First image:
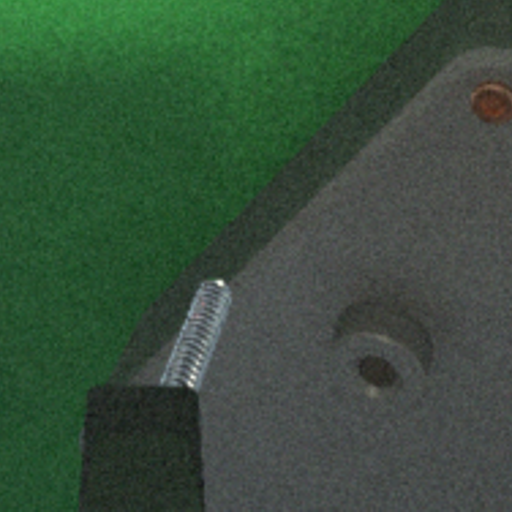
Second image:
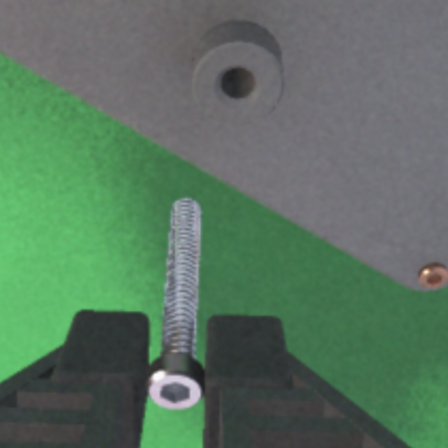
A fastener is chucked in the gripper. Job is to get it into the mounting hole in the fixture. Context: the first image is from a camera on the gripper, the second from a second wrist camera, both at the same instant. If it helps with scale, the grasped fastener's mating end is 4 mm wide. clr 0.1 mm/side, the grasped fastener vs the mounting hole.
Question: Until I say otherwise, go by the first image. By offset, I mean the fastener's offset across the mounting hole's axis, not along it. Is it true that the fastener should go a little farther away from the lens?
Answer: Yes
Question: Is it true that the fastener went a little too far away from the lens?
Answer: No
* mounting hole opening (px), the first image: (375, 377)
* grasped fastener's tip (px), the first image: (216, 292)
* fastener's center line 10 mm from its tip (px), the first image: (192, 353)
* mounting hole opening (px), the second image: (238, 86)
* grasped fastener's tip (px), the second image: (186, 208)
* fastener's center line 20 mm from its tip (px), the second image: (180, 310)
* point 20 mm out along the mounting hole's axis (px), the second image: (243, 188)
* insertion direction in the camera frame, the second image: [-0.01, -0.70, 0.71]
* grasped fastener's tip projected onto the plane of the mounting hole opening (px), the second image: (186, 207)
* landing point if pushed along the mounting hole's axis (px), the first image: (217, 291)
